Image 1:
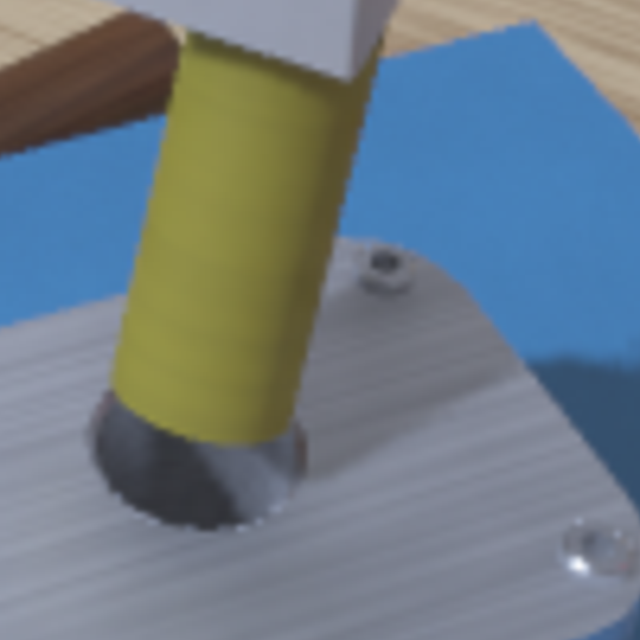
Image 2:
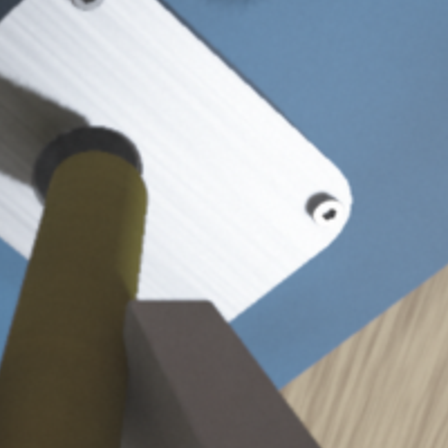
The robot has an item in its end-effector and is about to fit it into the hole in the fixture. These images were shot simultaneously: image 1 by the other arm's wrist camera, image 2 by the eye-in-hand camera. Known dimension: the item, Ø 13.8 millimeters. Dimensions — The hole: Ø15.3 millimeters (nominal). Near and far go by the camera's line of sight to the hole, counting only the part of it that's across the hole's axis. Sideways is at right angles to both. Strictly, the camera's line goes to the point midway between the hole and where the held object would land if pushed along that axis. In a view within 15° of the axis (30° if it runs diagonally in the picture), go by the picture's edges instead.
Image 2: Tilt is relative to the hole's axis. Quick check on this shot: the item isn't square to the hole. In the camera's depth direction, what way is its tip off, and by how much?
Away from the camera, 12°
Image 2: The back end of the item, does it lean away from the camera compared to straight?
No
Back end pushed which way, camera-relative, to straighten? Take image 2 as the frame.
Away from the camera.
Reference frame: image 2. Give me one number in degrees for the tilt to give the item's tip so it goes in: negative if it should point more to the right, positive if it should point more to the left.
+19°
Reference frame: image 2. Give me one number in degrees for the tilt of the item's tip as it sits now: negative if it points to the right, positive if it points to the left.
-19°
